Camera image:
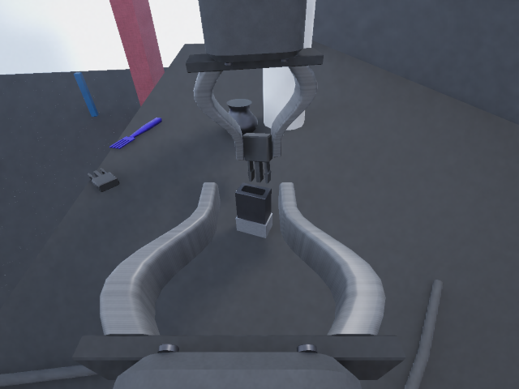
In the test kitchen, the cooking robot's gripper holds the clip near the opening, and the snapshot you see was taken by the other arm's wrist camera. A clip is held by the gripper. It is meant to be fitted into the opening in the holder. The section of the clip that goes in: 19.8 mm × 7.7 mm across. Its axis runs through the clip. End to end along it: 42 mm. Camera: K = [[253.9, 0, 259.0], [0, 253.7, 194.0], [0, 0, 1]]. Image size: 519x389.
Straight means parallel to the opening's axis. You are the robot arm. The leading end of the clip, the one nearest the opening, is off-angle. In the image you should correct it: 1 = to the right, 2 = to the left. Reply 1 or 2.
2

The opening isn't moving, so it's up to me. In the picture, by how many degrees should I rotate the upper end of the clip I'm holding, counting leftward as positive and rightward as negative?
-2.8°

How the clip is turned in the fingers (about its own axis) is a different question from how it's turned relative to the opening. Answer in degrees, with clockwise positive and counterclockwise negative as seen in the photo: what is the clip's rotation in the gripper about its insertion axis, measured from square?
+27.6°

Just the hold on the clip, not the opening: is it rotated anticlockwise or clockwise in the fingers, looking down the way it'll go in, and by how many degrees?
Clockwise, 27.6°

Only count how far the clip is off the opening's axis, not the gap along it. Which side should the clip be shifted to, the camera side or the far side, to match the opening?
The camera side, 4.4 mm.

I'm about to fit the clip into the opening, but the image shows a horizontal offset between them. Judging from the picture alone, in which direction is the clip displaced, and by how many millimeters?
Right, 6.2 mm.

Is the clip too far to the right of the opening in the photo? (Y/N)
Y

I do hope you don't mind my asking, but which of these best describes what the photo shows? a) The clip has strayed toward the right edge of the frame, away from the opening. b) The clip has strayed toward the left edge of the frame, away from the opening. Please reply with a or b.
a

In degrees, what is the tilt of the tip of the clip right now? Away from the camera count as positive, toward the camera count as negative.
-9.2°
